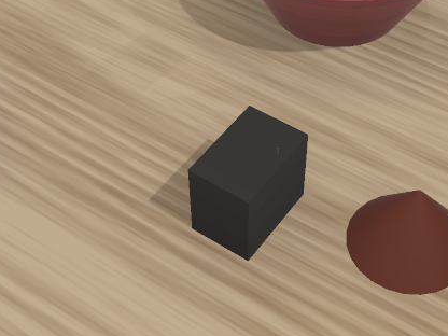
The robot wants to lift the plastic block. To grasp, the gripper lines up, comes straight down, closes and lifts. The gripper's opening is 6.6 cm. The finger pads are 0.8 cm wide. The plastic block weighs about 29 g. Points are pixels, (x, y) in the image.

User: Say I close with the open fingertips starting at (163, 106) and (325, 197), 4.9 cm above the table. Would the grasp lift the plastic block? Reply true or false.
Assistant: false
